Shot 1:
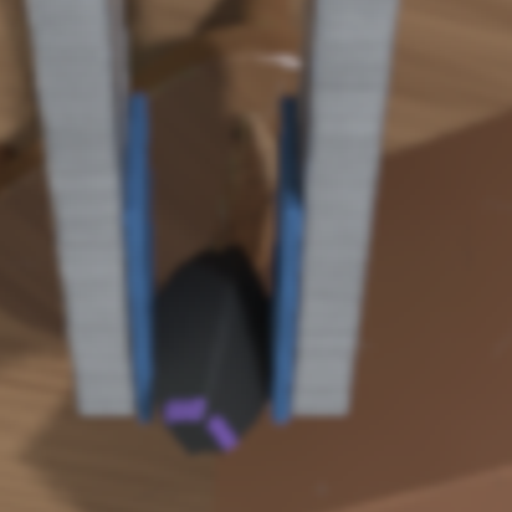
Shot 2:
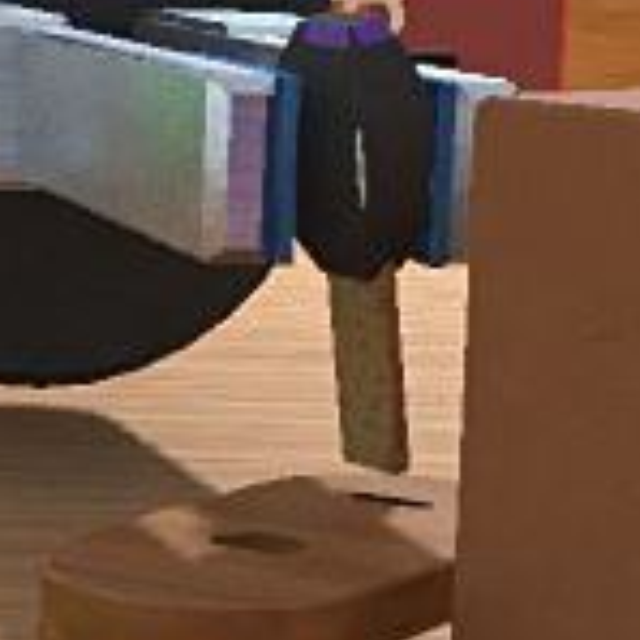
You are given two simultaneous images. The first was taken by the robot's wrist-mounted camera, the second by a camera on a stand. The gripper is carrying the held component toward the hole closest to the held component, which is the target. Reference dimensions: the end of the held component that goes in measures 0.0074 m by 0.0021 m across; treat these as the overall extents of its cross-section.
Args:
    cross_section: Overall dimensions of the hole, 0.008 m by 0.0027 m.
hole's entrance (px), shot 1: (260, 149)
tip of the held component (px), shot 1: (261, 135)
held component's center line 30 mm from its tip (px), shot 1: (209, 369)
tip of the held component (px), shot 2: (376, 464)
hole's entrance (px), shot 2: (391, 500)
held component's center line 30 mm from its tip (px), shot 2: (348, 116)
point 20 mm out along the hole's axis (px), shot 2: (401, 262)
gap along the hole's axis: 2.3 mm
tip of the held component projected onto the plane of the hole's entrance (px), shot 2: (375, 491)
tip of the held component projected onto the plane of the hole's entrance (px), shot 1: (261, 121)
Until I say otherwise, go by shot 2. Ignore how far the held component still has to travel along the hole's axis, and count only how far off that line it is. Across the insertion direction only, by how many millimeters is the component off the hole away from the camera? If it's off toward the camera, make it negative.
+3.6 mm
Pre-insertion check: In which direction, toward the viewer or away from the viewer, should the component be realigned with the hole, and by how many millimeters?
Toward the viewer, 3.6 mm
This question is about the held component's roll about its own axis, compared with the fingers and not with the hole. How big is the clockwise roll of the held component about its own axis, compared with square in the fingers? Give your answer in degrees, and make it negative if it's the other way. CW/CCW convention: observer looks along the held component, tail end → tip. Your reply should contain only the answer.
-25
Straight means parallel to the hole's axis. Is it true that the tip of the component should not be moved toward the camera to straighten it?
No
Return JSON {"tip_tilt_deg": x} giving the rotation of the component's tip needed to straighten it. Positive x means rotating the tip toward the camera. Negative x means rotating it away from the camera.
{"tip_tilt_deg": 9}
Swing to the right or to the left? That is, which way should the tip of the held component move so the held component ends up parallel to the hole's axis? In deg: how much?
left, 6°
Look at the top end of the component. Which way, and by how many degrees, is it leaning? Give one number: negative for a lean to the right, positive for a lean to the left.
+6°
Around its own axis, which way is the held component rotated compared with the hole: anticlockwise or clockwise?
clockwise
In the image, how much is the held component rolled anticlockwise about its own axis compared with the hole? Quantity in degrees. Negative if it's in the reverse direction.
-15
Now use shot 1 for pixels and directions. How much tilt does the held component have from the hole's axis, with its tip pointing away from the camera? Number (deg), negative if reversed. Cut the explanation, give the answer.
-6
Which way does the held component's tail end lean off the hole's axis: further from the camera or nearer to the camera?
further
